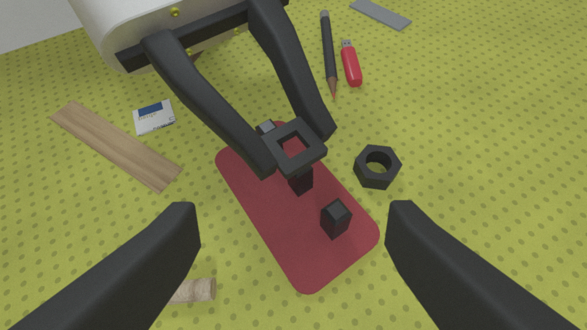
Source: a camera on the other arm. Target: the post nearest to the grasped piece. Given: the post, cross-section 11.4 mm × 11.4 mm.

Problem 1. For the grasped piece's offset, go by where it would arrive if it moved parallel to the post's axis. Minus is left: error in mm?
-2.2 mm
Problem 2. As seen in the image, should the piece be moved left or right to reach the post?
Right
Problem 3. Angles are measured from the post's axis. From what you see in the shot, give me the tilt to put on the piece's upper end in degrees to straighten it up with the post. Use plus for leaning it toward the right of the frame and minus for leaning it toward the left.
-4°
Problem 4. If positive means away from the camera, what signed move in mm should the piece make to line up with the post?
-7.4 mm
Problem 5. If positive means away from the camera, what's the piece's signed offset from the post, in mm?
+7.4 mm
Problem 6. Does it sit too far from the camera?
Yes.
